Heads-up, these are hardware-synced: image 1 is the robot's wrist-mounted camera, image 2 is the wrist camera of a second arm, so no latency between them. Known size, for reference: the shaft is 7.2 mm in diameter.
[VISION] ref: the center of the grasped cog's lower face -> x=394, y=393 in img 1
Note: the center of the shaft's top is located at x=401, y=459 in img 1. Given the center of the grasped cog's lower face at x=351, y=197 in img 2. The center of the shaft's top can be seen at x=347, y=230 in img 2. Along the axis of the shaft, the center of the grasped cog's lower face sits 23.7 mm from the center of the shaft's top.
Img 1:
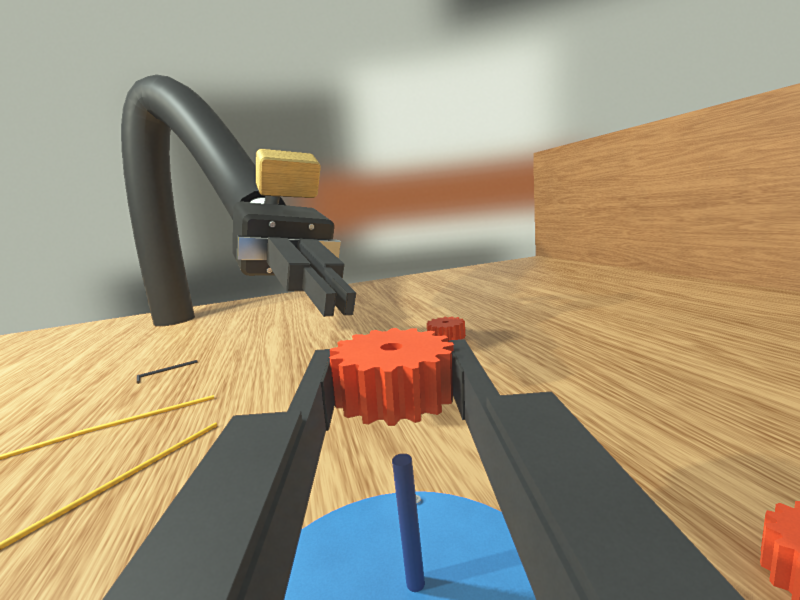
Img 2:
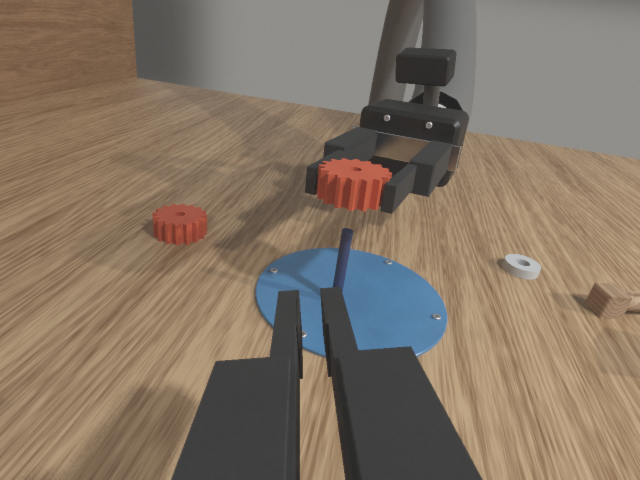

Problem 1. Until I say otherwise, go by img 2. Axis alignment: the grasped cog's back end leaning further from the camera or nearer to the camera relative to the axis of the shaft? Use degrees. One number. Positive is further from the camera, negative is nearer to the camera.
1

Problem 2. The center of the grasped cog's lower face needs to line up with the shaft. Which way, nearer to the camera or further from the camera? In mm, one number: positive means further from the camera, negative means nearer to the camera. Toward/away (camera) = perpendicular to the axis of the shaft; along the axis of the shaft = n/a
3.6

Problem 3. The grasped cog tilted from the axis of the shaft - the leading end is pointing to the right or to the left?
Right
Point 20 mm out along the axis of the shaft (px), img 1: x=396, y=408
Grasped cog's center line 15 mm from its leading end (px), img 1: x=391, y=353
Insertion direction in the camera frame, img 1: [0.10, 0.97, 0.23]
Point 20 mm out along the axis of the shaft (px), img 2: x=352, y=201
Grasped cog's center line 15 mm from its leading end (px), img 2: x=354, y=173
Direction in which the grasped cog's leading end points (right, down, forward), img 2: [-0.09, 0.89, 0.44]
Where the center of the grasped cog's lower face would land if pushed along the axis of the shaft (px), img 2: x=345, y=232
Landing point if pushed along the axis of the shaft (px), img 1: x=401, y=453

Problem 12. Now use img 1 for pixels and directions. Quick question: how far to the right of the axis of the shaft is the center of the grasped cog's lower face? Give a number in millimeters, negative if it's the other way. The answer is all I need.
-0.1
